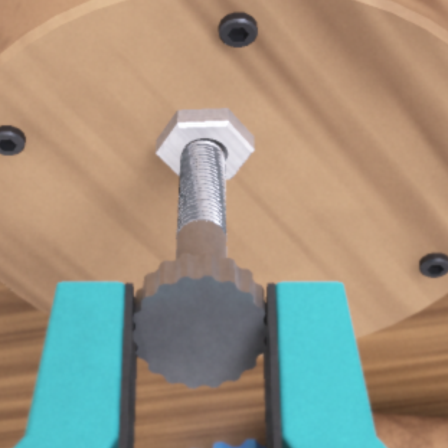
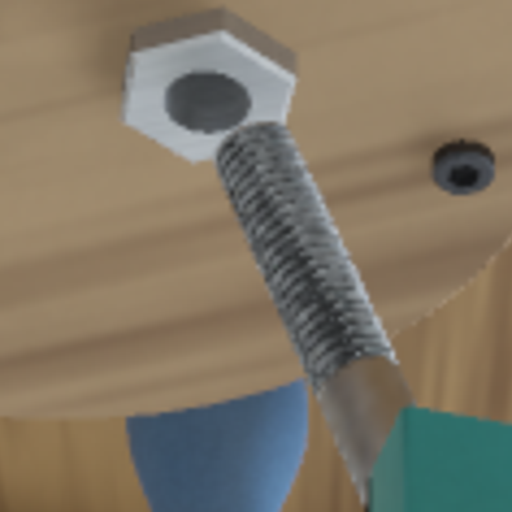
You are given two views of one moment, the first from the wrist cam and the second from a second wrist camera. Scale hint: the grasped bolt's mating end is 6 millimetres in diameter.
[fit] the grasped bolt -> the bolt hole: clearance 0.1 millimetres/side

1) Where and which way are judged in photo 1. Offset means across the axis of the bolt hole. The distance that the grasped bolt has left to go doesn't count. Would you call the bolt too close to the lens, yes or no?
Yes
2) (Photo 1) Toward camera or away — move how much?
3 mm away from the camera.
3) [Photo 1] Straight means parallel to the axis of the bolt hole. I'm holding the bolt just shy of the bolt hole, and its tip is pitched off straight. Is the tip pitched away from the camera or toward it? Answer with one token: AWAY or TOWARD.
AWAY
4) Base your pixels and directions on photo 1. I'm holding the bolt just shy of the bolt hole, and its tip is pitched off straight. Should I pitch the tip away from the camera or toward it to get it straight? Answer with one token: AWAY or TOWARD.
TOWARD
